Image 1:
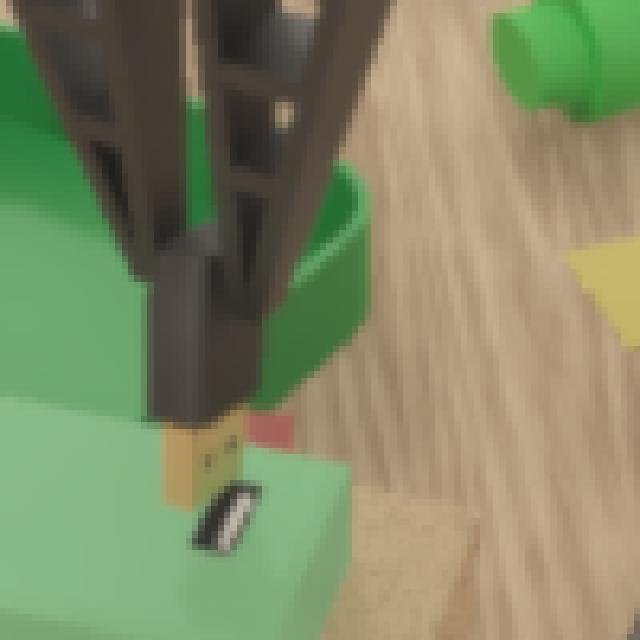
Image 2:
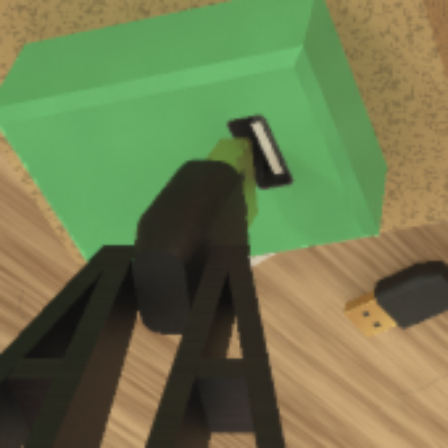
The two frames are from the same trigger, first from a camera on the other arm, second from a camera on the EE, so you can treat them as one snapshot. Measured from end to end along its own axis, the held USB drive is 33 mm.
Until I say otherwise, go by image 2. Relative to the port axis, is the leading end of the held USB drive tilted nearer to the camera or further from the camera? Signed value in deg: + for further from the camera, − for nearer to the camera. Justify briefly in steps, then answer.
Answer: Leading end at (239, 175)
30 mm back along its center line: (170, 281)
If it were straight, that would be at (198, 328)
The difference has a component of 33.6 px nearer to the camera
At about 5.5 px/mm, that's 33.6 / 5.5 = 6.1 mm
Its rear end leans asin(6.1 / 30) = 12° that way, so its leading end points further from the camera
So: 12

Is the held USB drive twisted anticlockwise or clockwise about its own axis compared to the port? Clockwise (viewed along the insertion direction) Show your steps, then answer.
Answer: Across its leading end, its midline runs from (224, 175) to (255, 176)
Matched to the port, that would run from (225, 178) to (254, 173)
So it's rolled about 13° clockwise
So: Clockwise

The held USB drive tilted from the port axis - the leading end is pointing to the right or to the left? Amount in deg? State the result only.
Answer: 9 degrees right

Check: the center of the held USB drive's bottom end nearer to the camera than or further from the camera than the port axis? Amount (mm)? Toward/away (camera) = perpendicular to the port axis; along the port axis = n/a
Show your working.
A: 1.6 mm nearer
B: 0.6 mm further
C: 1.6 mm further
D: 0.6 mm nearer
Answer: Image 2: leading end at (239, 175), port at (260, 153)
Image 1: leading end at (203, 489), port at (226, 516)
Let g be the gap along the axis, d the offset away from image 2's camera, and s the offset to the right in image 2
s ≈ -2.1 mm
In image 2 it looks 3.9 mm out along the axis: 0.64 g + 0.77 d + 0.01 s = 3.9
In image 1 it looks 3.5 mm out along the axis: 0.72 g - 0.41 d - 0.56 s = 3.5
Solving: g = 4.2 mm, d = 1.6 mm
So: C
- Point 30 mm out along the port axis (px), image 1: (213, 327)
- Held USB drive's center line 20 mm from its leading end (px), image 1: (205, 341)
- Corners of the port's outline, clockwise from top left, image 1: (223, 478), (263, 487), (229, 555), (189, 546)
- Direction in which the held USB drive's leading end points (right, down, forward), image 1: [-0.08, 0.85, 0.51]
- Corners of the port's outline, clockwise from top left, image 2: (227, 122), (262, 115), (292, 182), (259, 188)
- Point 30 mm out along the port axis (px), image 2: (223, 299)
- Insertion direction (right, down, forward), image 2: [0.00, -0.66, 0.75]
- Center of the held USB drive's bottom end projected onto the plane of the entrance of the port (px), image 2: (244, 157)
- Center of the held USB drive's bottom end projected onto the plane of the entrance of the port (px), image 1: (205, 513)

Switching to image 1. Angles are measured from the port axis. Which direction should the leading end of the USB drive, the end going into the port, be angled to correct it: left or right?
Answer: right

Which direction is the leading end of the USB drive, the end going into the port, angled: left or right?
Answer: left
